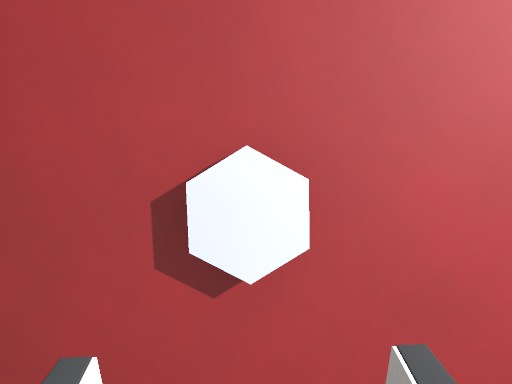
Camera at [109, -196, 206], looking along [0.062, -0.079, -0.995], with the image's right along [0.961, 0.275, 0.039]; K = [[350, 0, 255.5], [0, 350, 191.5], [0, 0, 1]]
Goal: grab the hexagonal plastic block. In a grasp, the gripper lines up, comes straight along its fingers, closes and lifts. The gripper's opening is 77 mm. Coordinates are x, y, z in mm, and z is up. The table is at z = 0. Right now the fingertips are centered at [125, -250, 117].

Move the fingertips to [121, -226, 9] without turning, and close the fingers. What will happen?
It's held firmly, and lifts cleanly.
